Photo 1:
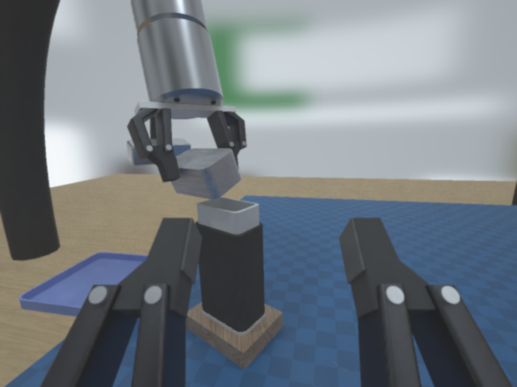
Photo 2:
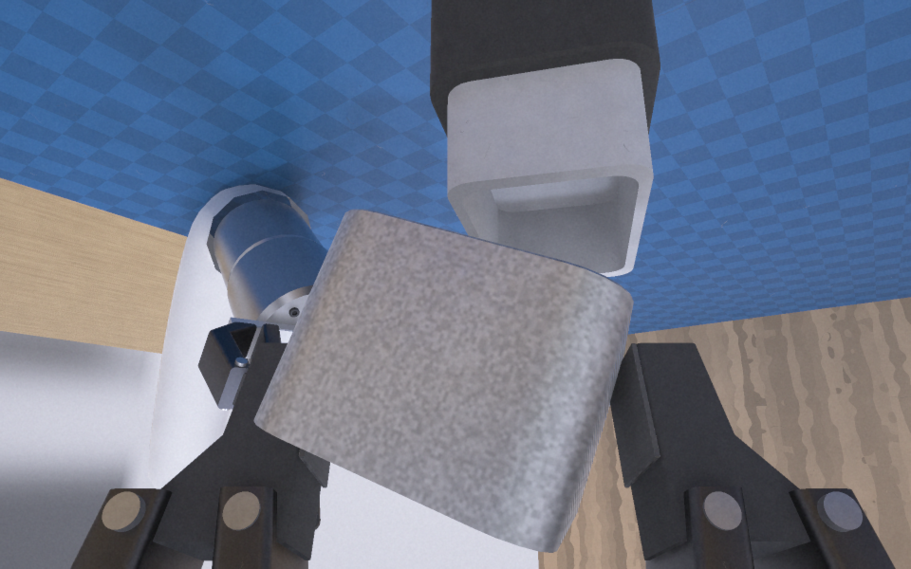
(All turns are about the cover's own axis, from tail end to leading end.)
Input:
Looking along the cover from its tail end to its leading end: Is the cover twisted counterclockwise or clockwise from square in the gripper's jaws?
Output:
Counterclockwise
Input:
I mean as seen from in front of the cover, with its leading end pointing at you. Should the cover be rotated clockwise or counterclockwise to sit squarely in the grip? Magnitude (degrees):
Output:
15.8 deg counterclockwise
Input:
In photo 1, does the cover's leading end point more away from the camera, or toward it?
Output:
Away
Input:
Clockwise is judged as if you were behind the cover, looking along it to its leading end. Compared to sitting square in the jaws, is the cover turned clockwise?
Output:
No
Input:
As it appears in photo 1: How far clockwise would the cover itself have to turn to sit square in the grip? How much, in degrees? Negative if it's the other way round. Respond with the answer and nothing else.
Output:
15.8
